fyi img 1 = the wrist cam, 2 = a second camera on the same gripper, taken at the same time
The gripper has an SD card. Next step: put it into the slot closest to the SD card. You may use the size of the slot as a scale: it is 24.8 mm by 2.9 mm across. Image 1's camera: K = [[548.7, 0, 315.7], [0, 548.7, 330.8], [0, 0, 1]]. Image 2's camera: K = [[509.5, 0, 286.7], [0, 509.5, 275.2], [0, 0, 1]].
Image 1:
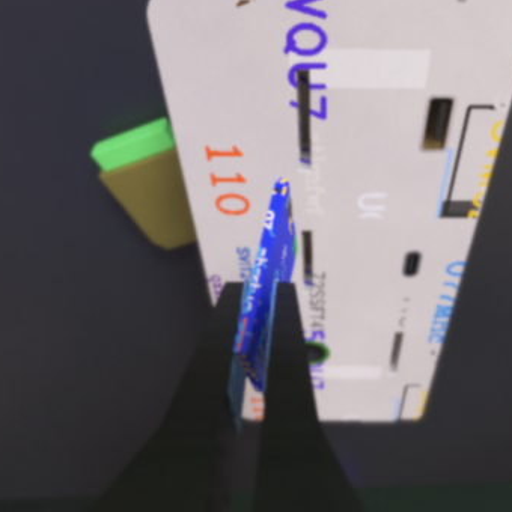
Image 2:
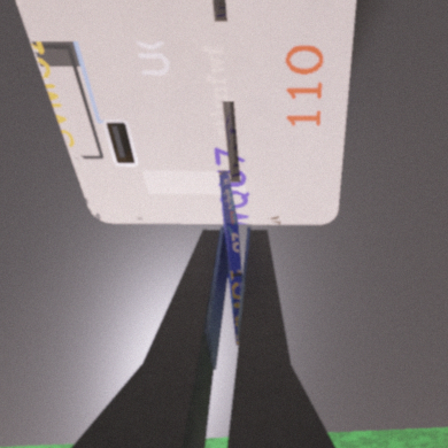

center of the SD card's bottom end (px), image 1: (288, 216)
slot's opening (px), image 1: (304, 124)
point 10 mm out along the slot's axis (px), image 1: (302, 149)
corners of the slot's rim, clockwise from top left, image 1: (295, 70), (309, 70), (311, 170), (299, 170)
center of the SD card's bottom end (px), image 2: (227, 221)
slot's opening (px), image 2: (232, 144)
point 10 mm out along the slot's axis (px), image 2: (228, 164)
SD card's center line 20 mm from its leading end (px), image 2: (233, 259)
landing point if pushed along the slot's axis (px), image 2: (239, 145)
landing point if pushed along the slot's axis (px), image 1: (295, 122)
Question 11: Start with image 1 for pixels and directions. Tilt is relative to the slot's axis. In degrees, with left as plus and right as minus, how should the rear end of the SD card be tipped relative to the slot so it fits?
-8.2°
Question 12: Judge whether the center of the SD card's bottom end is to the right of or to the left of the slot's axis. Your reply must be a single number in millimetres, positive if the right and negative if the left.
-2
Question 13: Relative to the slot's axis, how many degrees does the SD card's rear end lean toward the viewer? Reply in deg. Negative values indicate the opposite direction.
-18.8
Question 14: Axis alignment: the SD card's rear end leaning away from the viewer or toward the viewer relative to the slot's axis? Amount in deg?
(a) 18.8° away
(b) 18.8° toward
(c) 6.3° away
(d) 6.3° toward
a
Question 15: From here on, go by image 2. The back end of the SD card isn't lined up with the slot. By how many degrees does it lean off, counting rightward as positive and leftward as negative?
+5.8°
